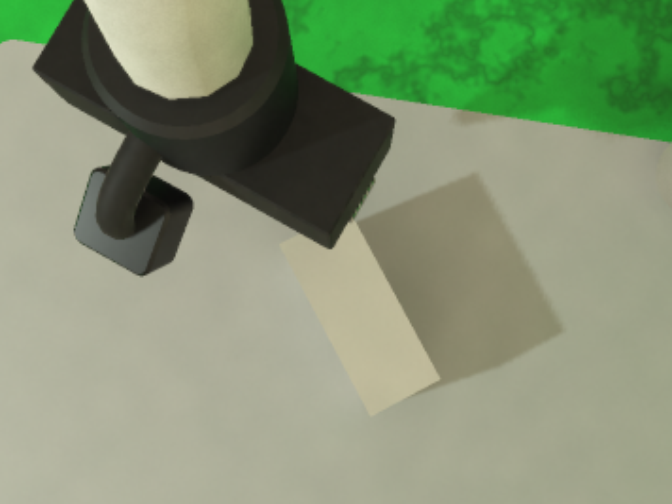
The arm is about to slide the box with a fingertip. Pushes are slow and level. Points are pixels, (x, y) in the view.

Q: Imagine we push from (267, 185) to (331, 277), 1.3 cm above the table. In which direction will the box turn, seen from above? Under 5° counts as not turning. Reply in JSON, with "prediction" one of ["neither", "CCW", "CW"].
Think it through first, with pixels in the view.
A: In the view, it goes mostly down.
The center of mass is at (358, 314).
The push's line passes through the center of mass.
Pushing down, through the center of mass, slides it with almost no turn.
Answer: {"prediction": "neither"}
